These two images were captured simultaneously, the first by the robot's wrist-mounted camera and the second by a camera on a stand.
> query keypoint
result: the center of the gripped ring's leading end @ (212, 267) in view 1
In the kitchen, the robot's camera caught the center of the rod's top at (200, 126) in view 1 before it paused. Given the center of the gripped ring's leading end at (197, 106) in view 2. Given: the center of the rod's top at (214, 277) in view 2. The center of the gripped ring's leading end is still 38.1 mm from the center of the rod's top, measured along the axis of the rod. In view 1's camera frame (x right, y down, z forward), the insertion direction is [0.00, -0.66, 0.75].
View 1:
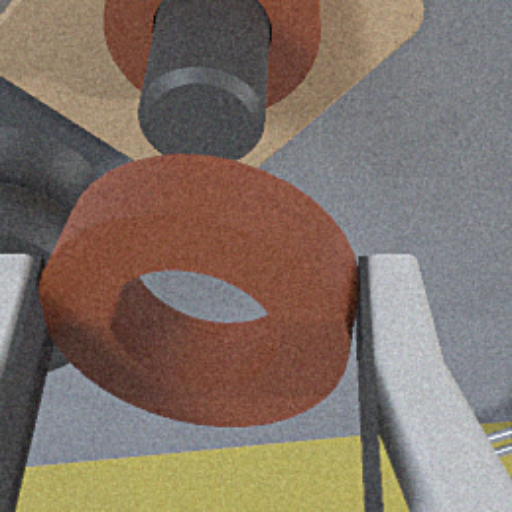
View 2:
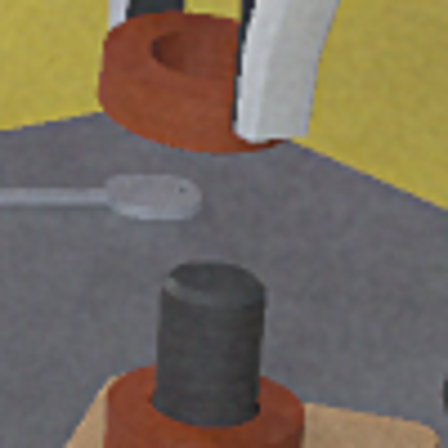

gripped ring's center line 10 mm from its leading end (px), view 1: (196, 319)
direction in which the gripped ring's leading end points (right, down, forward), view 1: [0.15, -0.65, 0.74]
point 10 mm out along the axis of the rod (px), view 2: (217, 234)
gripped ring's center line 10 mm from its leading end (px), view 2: (204, 64)
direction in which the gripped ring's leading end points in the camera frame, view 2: [-0.05, 0.91, 0.41]
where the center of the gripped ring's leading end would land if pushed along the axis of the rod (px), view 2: (186, 271)
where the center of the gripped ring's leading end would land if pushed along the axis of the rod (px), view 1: (227, 108)
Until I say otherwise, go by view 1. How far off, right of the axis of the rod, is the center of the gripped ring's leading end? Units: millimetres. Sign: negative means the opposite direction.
4
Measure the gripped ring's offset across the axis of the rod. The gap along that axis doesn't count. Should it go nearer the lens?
No
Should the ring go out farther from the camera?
Yes
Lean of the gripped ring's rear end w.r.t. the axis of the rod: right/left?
left
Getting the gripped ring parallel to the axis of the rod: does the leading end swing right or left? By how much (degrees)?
left, 9°
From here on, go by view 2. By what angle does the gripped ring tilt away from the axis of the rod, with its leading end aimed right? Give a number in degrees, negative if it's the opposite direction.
-4
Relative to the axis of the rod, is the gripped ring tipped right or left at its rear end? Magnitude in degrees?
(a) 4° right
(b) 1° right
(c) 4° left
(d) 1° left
a
